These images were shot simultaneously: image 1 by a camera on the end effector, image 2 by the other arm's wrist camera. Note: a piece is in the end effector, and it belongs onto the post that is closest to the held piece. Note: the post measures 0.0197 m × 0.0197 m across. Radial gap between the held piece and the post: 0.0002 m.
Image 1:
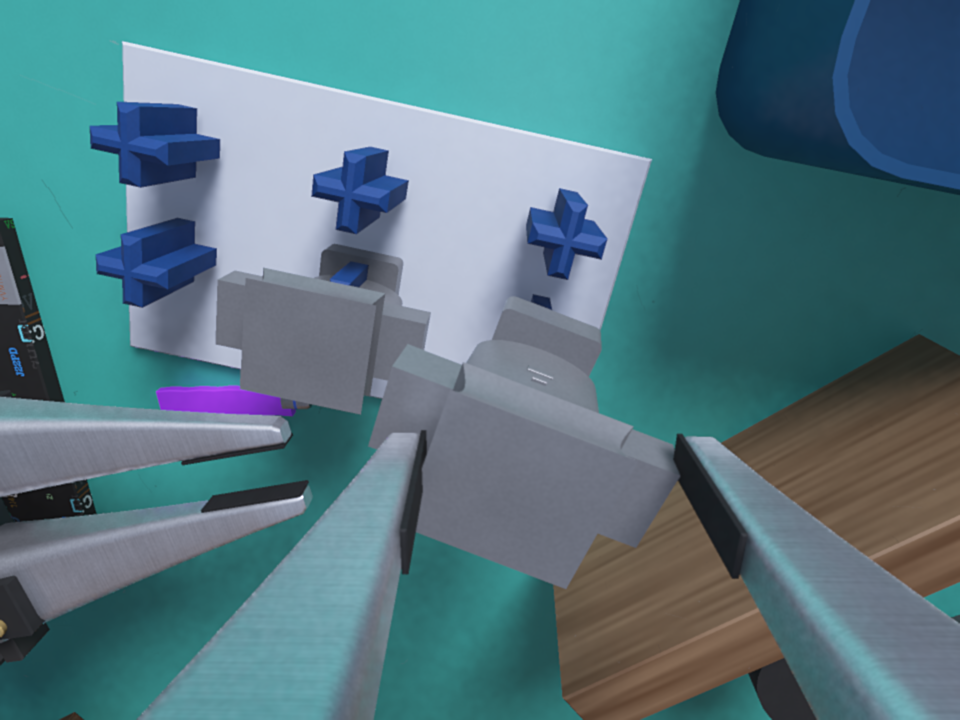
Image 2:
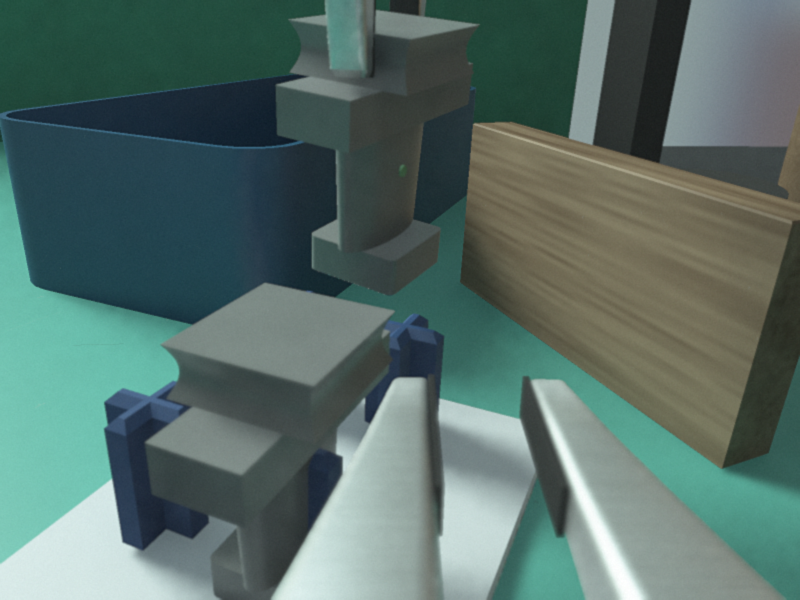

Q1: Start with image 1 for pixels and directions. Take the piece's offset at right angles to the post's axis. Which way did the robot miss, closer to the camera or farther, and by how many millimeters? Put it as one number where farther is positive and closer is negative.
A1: -8 mm
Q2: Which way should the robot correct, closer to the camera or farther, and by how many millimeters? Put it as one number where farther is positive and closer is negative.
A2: +8 mm
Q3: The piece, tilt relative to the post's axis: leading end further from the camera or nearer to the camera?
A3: Nearer
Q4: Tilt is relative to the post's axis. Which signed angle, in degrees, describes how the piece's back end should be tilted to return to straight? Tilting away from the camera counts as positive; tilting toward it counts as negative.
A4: -2°
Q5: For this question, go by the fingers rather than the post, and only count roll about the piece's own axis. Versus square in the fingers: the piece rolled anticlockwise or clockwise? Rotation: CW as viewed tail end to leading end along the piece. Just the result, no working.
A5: Clockwise
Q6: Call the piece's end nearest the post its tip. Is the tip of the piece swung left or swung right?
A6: It's swung right.
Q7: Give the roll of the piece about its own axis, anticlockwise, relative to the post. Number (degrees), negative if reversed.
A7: -7
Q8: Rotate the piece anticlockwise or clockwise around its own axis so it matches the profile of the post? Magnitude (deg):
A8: Anticlockwise, 7 deg
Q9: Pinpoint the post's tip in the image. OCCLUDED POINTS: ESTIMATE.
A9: (537, 360)
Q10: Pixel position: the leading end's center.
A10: (538, 354)
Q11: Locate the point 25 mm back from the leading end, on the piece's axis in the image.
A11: (529, 402)
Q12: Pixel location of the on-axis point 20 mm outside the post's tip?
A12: (539, 391)
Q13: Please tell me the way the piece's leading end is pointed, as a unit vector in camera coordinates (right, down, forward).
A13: [0.16, -0.41, 0.90]
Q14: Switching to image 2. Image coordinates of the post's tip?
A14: (405, 325)
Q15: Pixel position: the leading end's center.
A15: (376, 264)
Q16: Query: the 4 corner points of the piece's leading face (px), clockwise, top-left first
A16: (309, 268), (362, 236), (439, 260), (391, 297)
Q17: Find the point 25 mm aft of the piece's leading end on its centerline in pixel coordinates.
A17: (380, 169)
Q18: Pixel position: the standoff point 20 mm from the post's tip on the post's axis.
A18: (409, 252)
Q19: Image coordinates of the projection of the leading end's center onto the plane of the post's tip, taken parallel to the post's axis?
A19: (374, 322)
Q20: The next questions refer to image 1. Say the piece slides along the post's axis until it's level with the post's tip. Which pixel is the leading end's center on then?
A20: (536, 332)
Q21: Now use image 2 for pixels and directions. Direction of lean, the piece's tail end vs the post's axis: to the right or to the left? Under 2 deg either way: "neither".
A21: neither
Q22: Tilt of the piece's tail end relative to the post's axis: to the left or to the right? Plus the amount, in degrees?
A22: Right, 1 deg
